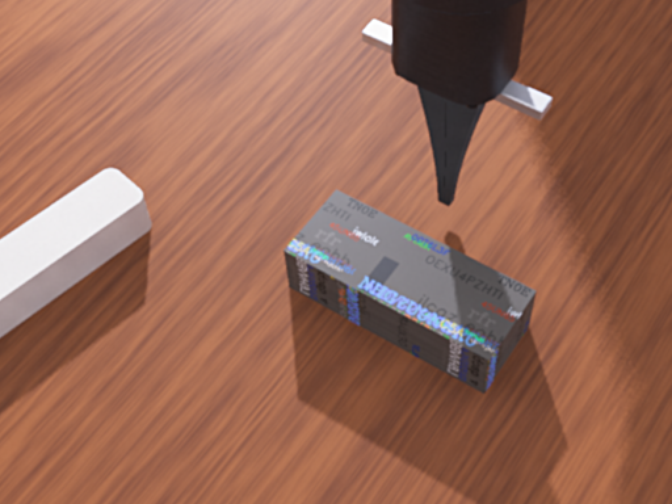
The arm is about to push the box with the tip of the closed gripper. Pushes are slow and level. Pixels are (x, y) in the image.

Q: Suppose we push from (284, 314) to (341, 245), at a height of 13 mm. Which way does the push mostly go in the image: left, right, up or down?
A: up

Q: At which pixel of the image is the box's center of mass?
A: (408, 288)

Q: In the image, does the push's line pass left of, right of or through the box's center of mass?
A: Left of it

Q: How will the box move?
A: It slides, and turns clockwise by about 20° (seen from above).
